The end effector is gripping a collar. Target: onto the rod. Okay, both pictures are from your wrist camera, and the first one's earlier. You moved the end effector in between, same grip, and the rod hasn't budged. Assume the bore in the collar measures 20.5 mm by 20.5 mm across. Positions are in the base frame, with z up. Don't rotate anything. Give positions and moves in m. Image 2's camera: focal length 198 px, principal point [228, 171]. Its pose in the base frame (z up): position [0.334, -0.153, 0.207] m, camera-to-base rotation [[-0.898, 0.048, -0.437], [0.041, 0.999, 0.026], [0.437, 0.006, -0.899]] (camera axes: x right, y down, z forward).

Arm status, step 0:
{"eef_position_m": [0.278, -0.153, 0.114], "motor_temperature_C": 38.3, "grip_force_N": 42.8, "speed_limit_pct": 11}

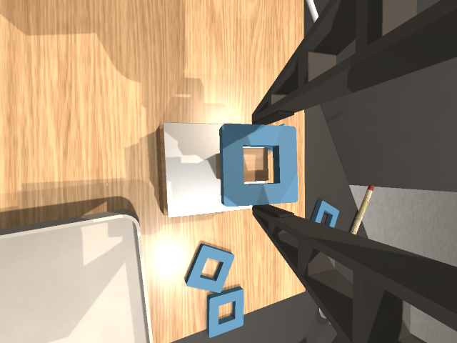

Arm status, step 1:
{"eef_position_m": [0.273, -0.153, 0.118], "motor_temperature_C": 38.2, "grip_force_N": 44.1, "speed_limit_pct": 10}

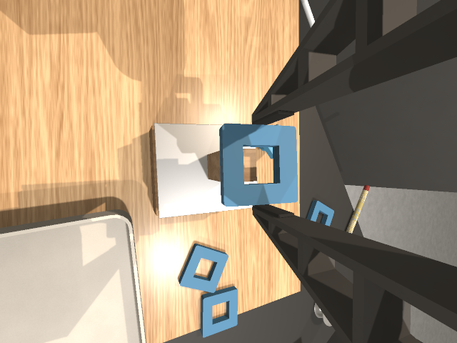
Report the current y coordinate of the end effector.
-0.153 m
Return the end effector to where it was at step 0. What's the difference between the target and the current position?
[0.005, 0.000, -0.004]
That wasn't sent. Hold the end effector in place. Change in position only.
[0.000, 0.000, 0.000]
